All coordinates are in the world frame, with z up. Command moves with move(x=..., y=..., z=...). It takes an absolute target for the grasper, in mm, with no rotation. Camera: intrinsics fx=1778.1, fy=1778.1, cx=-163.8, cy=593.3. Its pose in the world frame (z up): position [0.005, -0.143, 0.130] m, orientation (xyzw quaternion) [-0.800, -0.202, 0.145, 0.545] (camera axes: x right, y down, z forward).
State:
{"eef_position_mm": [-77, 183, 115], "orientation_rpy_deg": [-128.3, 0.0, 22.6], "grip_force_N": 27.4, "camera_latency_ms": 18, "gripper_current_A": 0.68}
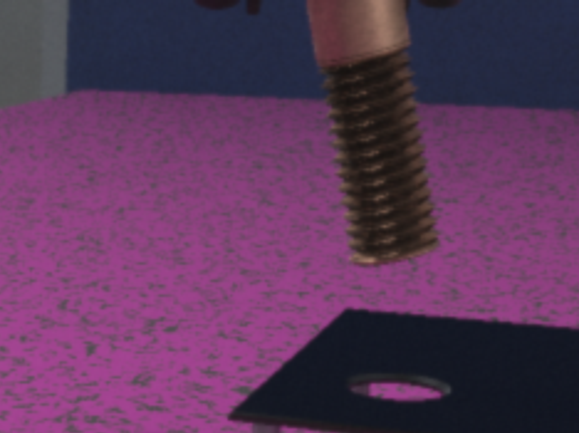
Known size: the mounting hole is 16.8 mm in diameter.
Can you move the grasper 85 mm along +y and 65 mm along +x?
move(x=-12, y=268, z=115)
